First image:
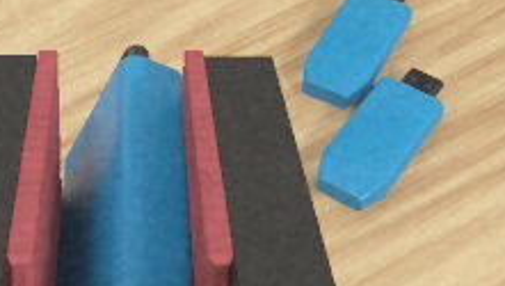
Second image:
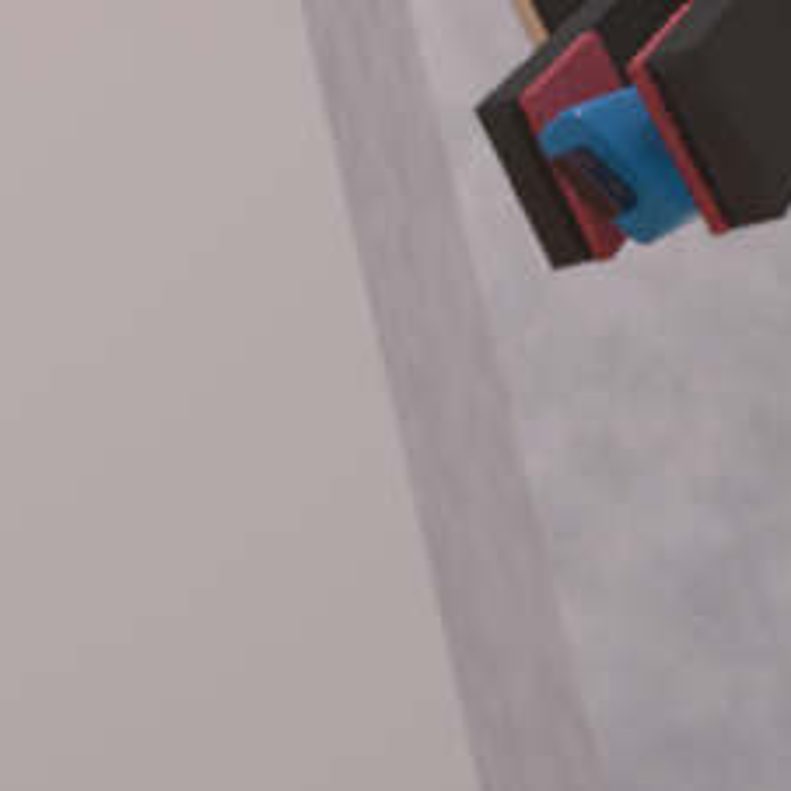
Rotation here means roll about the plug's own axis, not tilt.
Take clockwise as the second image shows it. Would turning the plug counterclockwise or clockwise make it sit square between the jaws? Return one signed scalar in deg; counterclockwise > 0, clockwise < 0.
-24
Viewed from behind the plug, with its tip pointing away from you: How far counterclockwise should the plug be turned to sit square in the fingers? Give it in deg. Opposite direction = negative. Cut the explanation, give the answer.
24
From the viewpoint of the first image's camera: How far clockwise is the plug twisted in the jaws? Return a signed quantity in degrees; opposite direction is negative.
24
